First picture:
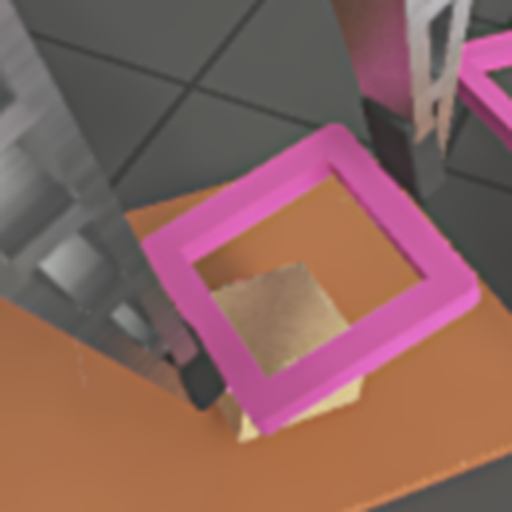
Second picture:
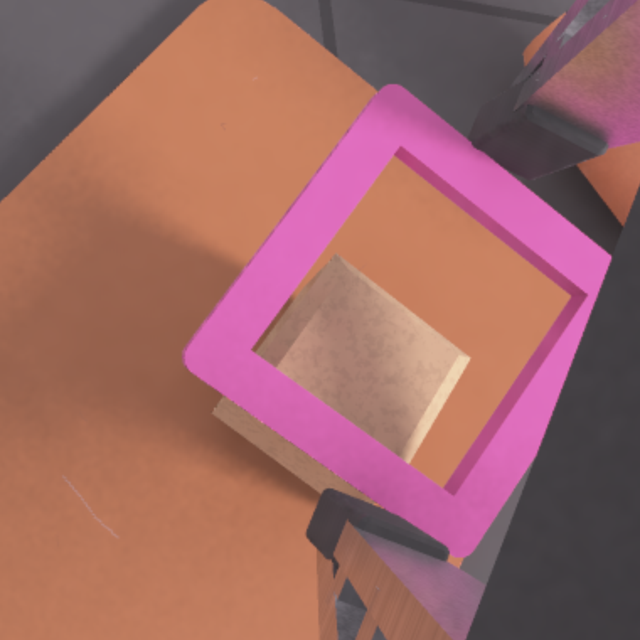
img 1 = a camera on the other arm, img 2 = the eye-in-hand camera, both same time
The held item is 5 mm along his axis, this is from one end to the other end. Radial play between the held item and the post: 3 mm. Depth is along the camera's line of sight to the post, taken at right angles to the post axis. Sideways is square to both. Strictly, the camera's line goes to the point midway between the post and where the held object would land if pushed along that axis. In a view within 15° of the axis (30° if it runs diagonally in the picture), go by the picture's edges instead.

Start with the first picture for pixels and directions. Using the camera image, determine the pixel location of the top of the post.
(276, 316)
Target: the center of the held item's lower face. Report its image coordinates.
(305, 278)
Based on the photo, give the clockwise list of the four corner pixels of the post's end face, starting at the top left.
(203, 294), (298, 264), (352, 339), (252, 373)
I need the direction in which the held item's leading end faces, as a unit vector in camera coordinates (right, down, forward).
[0.29, 0.53, 0.80]
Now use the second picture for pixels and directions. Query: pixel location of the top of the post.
(368, 365)
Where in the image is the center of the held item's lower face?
(415, 321)
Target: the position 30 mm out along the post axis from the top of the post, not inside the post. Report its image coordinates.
(493, 270)
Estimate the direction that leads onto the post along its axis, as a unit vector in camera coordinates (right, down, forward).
[-0.44, 0.36, 0.82]
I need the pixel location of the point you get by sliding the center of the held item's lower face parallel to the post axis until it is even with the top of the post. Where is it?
(387, 343)
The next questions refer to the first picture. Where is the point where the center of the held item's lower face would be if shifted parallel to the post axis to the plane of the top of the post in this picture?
(299, 311)
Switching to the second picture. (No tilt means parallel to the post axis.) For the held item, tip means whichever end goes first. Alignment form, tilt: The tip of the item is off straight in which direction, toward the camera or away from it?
The tip is off straight by 20.0° away from the camera.
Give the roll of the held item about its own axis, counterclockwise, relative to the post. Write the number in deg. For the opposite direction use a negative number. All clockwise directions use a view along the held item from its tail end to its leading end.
2.0
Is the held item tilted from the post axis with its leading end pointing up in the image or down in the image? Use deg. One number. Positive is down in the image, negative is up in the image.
-9.2
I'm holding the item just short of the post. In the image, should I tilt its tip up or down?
Down
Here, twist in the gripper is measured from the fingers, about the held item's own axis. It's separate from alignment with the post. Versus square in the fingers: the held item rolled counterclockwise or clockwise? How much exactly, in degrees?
13.1 degrees clockwise
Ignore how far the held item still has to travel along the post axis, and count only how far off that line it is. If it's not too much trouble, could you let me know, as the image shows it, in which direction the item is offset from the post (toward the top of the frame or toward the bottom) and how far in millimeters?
Toward the top of the frame, 0.7 mm
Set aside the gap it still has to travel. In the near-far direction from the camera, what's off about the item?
It's too far from the camera.
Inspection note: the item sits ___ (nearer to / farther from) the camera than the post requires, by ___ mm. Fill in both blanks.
Farther from, 3.9 mm
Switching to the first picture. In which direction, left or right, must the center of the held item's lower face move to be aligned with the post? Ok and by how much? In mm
3.4 mm left
